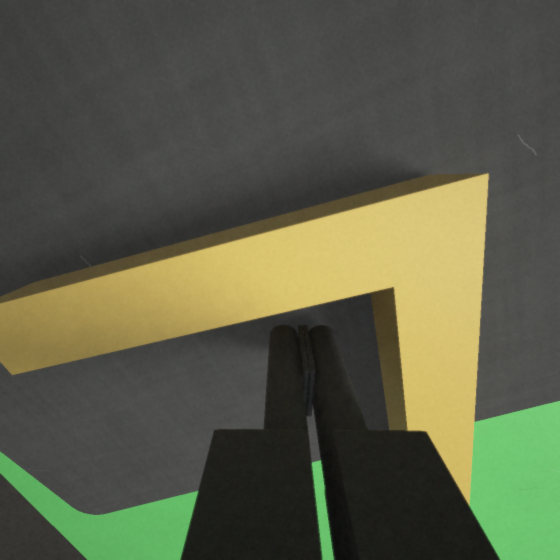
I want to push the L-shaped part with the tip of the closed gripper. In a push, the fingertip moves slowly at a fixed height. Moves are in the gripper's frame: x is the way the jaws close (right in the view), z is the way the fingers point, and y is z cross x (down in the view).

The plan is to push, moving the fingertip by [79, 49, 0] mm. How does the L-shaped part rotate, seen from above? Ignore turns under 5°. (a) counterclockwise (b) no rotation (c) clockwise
a

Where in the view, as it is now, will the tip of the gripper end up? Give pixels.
[452, 425]

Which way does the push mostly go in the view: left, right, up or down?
right

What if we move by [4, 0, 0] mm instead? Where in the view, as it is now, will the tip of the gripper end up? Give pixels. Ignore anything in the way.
[311, 344]

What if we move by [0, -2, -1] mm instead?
[302, 341]
